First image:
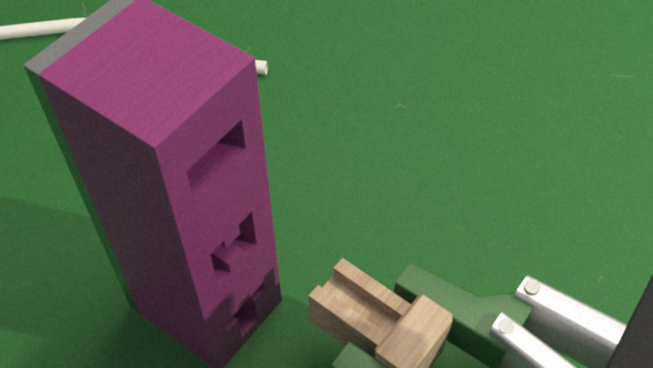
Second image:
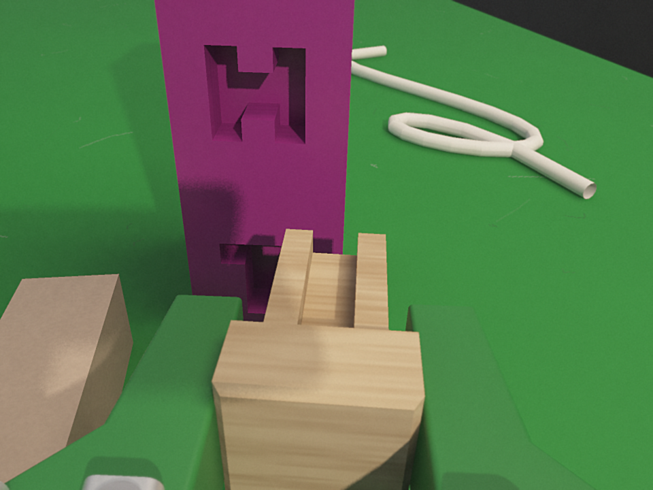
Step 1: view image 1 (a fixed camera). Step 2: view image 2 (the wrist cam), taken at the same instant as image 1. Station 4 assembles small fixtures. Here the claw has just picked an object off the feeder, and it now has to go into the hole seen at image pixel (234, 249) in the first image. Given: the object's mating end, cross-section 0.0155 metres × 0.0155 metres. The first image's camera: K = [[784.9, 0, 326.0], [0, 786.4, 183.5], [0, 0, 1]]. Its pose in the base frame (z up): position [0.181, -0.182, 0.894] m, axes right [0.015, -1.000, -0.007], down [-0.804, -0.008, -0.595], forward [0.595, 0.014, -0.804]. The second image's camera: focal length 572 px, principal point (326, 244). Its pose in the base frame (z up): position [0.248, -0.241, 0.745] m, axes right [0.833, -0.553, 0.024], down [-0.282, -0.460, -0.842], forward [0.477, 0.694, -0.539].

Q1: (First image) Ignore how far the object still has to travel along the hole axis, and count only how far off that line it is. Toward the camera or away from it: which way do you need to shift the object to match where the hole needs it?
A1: Toward
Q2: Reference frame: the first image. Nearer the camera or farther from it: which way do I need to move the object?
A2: Nearer the camera.
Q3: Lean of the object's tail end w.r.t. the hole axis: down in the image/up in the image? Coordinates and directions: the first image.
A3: Down
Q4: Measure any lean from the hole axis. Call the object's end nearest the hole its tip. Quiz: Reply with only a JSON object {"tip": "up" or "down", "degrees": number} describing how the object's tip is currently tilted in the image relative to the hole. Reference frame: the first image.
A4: {"tip": "up", "degrees": 2}
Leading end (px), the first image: (325, 289)
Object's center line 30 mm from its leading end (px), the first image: (410, 349)
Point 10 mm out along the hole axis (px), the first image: (263, 268)
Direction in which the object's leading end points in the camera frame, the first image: [-0.78, -0.50, 0.36]
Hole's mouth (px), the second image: (256, 96)
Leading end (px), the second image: (334, 272)
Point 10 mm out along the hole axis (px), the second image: (248, 117)
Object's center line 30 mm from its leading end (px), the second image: (319, 419)
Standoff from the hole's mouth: 19.7 mm
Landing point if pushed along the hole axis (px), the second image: (336, 212)
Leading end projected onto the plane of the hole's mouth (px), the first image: (273, 255)
